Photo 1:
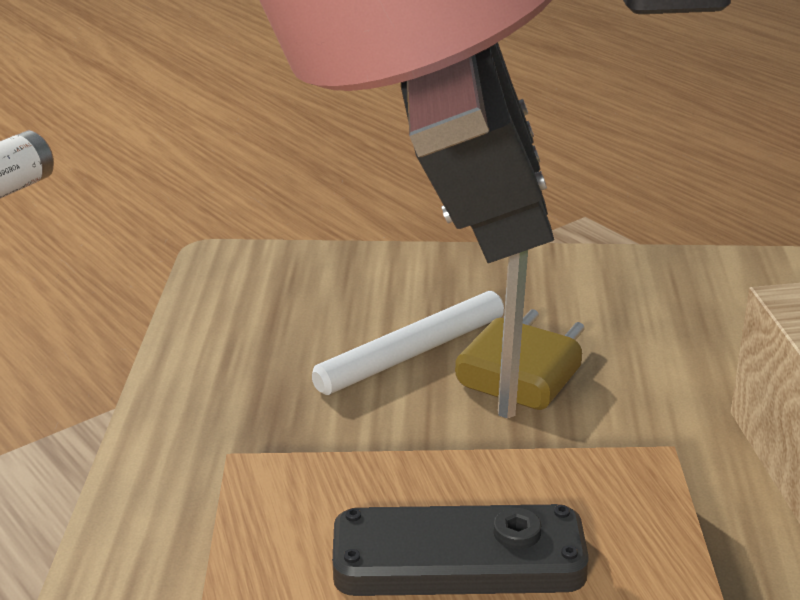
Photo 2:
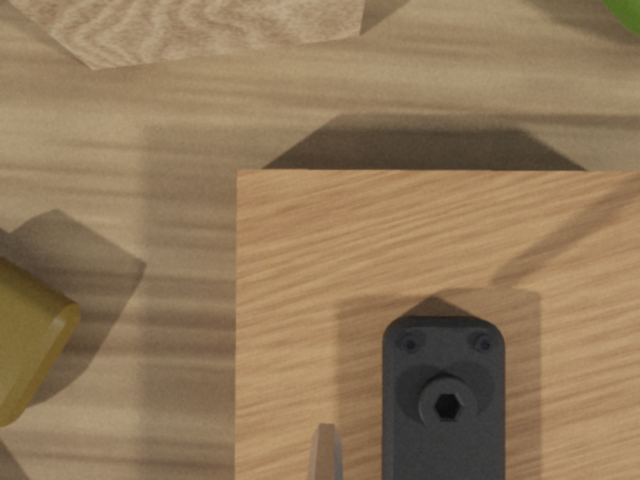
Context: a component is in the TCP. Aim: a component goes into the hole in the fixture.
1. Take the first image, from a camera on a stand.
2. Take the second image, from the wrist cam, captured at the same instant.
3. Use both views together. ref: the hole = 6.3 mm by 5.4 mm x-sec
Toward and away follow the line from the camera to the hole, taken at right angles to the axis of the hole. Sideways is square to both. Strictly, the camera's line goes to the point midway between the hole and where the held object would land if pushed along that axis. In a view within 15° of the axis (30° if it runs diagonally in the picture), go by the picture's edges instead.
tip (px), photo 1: (506, 413)
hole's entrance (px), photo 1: (517, 522)
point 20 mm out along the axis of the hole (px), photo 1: (520, 465)
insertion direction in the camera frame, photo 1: [0.01, 0.86, 0.52]
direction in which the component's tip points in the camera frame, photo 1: [-0.02, 0.87, 0.50]
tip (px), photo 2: (326, 435)
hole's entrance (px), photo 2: (448, 406)
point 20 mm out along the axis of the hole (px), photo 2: (470, 432)
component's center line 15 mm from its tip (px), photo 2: (325, 458)
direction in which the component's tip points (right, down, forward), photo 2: [0.01, 0.05, 1.00]
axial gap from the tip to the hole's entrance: 17.2 mm
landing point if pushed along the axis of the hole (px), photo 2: (325, 412)
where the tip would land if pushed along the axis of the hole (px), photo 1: (504, 460)
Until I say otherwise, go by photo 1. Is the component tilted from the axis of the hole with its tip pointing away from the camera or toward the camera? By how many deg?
1° toward
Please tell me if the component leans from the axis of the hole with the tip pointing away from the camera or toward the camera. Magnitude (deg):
1° toward
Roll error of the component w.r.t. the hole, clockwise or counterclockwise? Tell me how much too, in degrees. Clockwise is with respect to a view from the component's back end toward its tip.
0°
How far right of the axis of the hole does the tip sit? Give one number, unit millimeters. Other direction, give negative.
-4.5
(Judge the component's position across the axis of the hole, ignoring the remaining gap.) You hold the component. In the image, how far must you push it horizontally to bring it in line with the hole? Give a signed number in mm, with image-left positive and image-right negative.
-4.5 mm
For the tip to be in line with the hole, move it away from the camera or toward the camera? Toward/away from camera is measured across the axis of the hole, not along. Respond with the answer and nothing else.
toward
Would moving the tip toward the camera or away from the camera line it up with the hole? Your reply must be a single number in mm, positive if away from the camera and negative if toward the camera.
-27.0
